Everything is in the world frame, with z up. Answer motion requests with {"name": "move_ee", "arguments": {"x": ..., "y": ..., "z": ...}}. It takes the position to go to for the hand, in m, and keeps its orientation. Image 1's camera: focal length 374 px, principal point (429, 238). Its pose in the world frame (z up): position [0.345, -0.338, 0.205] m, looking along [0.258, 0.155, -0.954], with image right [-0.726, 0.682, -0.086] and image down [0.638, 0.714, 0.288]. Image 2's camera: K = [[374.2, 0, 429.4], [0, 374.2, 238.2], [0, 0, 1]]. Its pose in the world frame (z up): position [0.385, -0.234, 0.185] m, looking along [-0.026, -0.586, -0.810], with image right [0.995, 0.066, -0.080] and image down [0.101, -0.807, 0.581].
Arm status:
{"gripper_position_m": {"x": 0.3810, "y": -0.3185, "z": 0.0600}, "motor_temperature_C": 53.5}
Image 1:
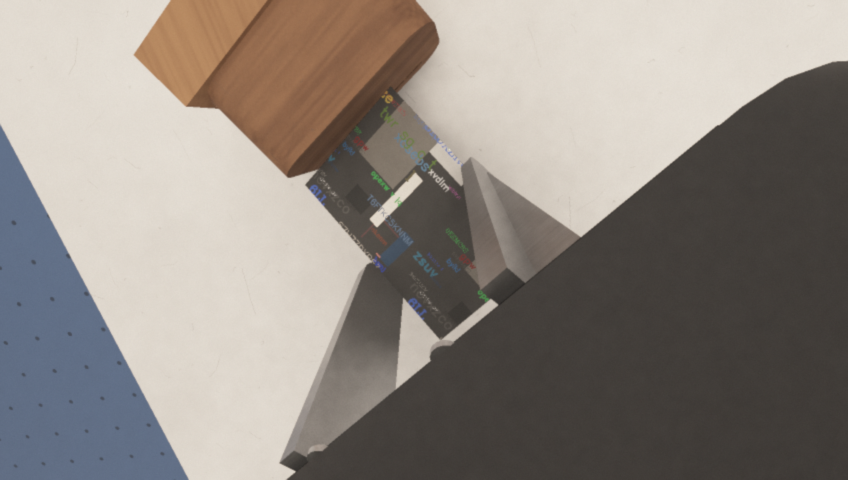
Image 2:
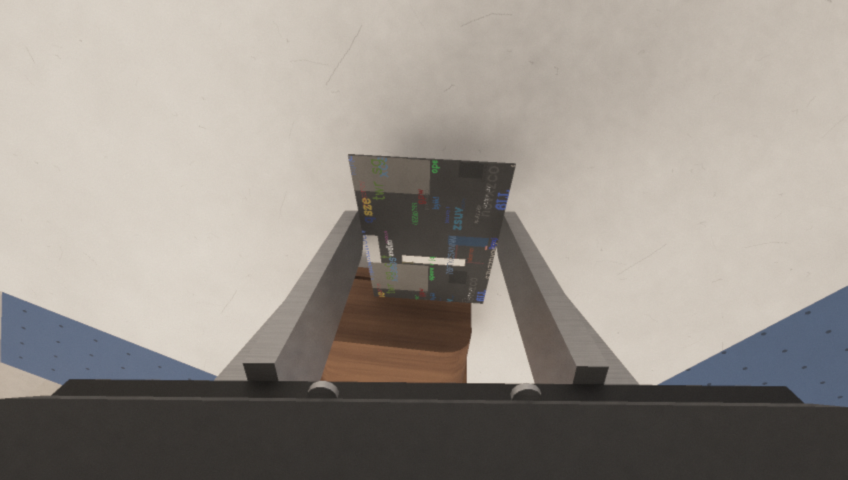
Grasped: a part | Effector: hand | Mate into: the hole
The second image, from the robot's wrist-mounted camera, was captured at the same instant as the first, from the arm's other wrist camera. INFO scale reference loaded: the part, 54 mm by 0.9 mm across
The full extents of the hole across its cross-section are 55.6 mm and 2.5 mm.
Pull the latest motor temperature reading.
53.5 C

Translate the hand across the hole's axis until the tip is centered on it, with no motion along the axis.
{"name": "move_ee", "arguments": {"x": 0.3671, "y": -0.3185, "z": 0.0483}}
